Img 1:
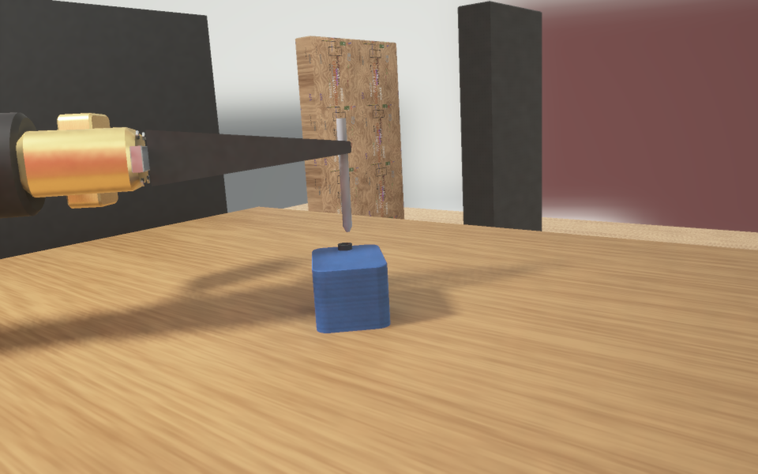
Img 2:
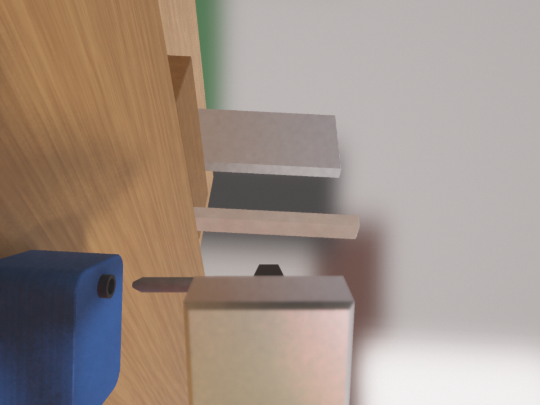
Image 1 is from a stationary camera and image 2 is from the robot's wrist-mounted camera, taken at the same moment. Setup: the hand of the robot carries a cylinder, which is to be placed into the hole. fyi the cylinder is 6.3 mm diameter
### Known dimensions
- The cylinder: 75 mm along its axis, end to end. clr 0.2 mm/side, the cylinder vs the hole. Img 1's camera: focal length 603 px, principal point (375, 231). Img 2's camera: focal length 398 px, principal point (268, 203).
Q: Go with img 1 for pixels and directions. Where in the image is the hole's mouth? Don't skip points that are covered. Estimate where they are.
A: (344, 243)
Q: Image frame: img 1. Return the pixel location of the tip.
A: (347, 231)
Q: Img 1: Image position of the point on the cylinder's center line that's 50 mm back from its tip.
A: (343, 157)
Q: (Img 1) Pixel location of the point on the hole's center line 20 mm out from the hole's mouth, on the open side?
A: (342, 214)
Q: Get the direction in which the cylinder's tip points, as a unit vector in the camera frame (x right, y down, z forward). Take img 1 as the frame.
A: [0.05, 0.99, 0.15]
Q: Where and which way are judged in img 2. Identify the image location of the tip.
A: (133, 284)
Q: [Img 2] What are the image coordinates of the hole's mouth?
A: (111, 286)
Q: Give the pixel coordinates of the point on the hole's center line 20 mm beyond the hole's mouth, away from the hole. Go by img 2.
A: (160, 289)
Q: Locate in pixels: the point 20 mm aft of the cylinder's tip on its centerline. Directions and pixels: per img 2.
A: (181, 284)
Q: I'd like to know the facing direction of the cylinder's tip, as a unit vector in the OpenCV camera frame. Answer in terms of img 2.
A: [-1.00, 0.00, 0.00]
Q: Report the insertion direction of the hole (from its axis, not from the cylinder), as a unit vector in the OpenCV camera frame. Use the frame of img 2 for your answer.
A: [-1.00, -0.05, 0.01]
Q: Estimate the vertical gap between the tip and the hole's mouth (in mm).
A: 8 mm
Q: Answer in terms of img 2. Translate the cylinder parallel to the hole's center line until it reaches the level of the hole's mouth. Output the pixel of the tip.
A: (113, 283)
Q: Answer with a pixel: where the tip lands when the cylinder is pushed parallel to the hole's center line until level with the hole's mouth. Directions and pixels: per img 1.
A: (348, 243)
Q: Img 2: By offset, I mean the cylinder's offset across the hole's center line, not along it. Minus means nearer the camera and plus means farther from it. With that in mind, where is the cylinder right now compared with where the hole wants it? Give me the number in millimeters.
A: +2 mm
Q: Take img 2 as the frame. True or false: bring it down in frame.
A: True
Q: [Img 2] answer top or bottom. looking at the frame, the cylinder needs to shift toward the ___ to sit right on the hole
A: bottom
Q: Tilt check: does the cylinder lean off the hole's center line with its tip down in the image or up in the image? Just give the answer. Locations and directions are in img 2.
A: down
